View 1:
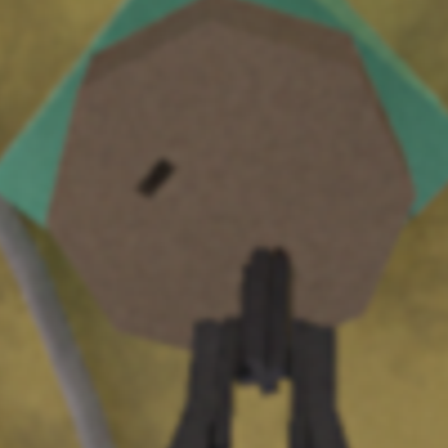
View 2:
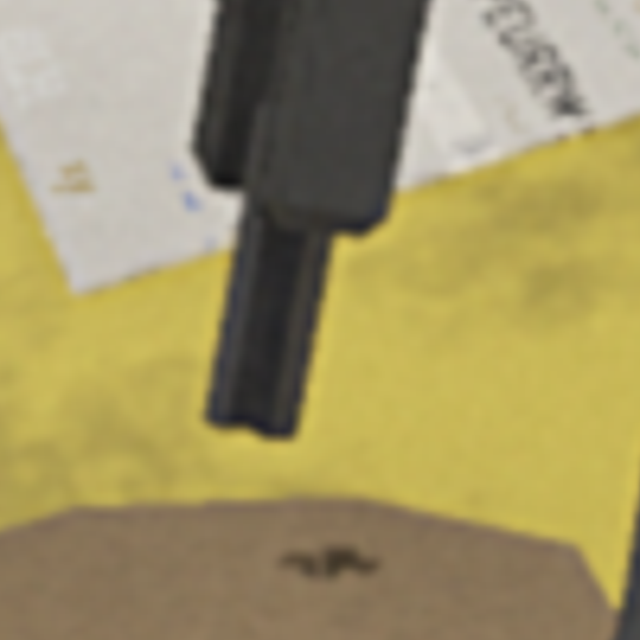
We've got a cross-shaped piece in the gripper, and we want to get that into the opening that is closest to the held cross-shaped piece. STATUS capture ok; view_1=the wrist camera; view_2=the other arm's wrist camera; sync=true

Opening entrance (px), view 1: (269, 266)
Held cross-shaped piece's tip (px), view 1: (267, 264)
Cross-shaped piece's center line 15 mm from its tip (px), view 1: (265, 328)
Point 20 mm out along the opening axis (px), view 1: (269, 326)
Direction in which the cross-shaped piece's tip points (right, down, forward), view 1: [0.05, -0.72, 0.69]
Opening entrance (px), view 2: (330, 562)
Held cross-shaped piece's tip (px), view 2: (250, 429)
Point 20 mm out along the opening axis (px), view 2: (324, 321)
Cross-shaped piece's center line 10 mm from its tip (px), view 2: (273, 306)
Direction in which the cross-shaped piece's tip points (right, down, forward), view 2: [-0.23, 0.94, 0.23]
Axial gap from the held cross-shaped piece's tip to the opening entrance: 12 mm
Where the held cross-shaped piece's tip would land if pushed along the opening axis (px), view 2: (255, 575)
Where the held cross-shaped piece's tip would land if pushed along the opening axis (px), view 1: (267, 231)

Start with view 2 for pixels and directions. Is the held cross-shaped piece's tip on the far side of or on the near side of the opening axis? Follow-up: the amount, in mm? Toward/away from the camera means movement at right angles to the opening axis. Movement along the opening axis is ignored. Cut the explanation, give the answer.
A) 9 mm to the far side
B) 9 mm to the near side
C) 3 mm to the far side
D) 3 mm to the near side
D

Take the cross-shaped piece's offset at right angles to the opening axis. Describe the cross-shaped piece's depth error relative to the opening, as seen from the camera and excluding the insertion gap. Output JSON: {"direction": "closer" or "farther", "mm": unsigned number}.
{"direction": "closer", "mm": 3}

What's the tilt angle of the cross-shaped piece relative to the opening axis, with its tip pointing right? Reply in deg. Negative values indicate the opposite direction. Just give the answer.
-12

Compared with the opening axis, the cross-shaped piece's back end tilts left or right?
Right

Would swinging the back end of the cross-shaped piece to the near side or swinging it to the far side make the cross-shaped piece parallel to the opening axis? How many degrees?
3° to the near side

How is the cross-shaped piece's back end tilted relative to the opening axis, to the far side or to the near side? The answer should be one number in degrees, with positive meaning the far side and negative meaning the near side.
3

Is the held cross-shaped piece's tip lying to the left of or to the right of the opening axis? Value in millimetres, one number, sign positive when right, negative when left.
-6

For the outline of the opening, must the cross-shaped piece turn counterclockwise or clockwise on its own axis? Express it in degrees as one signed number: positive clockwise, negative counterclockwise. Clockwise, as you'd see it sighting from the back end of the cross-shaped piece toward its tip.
-32

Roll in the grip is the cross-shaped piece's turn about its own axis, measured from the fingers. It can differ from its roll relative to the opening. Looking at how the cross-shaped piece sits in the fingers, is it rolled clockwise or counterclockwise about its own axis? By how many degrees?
19° counterclockwise
